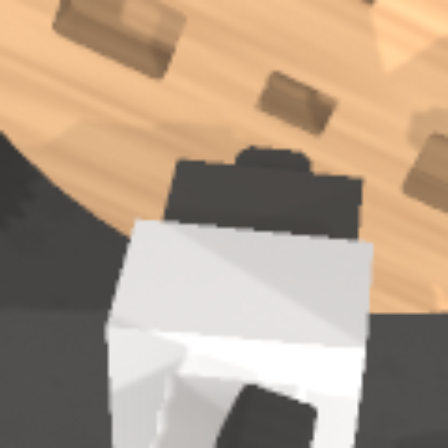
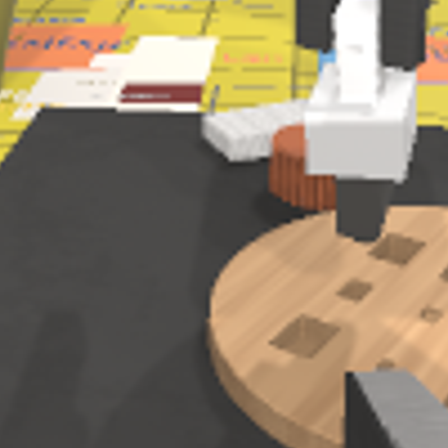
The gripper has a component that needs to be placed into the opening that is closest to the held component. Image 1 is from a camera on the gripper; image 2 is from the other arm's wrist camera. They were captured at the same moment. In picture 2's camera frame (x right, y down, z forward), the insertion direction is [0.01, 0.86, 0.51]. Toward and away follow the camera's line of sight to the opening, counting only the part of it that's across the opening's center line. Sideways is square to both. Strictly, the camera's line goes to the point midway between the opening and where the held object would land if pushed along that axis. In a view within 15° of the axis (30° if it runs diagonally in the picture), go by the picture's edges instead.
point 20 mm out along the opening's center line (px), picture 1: (260, 187)
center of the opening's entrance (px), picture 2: (355, 289)
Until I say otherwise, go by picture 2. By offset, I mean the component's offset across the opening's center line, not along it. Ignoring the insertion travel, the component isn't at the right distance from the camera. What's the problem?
It's too close to the camera.
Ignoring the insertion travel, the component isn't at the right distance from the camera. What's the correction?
Move it farther from the camera.
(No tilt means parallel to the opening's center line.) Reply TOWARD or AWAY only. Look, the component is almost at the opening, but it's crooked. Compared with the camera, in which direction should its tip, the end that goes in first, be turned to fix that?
TOWARD
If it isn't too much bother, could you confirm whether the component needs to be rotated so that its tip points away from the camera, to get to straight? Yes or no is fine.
No
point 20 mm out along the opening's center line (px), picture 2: (361, 221)
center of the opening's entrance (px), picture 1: (296, 106)
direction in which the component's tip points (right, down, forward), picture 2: [0.12, 0.79, 0.59]
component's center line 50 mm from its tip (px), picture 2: (361, 53)
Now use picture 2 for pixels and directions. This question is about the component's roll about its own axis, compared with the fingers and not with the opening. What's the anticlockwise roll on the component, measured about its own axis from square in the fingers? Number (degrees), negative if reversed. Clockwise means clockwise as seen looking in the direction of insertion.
17
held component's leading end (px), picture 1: (275, 164)
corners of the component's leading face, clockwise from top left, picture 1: (248, 145), (304, 151), (301, 182), (247, 176)
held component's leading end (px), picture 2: (366, 235)
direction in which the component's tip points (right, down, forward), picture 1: [-0.01, -0.66, 0.75]
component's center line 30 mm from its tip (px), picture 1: (247, 334)
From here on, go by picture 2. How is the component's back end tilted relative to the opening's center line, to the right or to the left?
left
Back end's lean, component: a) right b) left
b
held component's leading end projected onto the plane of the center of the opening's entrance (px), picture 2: (361, 292)
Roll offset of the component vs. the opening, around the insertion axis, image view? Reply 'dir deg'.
ccw 17
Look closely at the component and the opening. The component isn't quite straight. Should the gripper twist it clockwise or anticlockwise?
clockwise
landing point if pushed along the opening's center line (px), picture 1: (305, 96)
